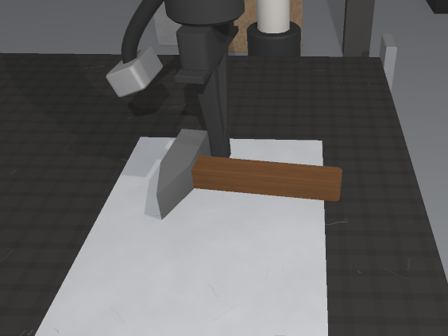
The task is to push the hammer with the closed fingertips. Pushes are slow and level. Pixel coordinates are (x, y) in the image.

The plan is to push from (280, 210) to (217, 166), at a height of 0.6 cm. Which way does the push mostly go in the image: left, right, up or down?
left

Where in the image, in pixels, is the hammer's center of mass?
(189, 166)

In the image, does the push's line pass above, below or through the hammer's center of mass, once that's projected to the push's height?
Above it

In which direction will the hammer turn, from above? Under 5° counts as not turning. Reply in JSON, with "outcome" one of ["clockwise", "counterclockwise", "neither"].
{"outcome": "counterclockwise"}
